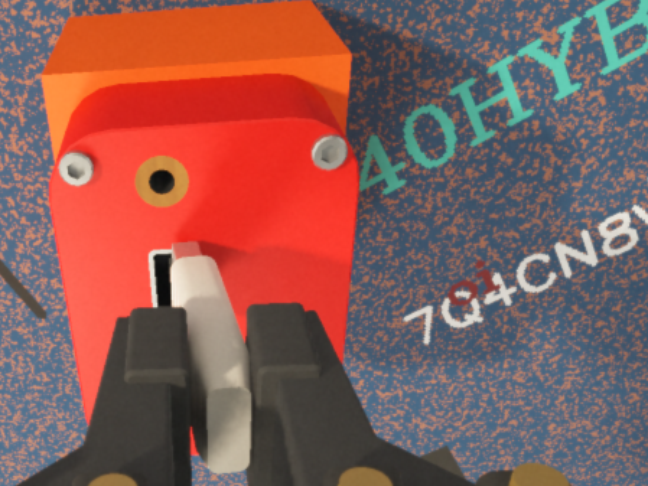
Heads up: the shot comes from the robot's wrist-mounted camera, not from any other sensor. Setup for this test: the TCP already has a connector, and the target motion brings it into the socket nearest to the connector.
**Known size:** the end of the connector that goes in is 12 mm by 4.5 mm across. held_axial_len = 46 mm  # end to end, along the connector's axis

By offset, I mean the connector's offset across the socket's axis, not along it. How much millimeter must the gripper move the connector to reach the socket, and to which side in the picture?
3 mm to the left

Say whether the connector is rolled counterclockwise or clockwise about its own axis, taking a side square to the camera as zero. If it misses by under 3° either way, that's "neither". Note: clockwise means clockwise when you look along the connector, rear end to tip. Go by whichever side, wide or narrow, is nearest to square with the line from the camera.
Clockwise

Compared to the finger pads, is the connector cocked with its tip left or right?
Left

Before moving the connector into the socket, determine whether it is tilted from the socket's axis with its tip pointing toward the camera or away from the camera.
Away

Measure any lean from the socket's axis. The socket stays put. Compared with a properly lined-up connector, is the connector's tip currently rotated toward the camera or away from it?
The tip is rotated 4° away from the camera.

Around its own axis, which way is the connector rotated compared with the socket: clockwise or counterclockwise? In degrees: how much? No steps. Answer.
Clockwise, 2°

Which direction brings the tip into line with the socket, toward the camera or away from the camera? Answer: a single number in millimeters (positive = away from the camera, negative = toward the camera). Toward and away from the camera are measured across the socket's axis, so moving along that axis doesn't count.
+3
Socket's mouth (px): (169, 284)
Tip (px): (185, 273)
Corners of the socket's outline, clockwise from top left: (152, 254), (181, 252), (184, 313), (157, 315)
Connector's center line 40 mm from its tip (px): (221, 405)
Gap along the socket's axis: 2 mm
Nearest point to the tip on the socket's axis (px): (169, 289)
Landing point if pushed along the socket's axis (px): (185, 269)
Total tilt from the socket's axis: 7°
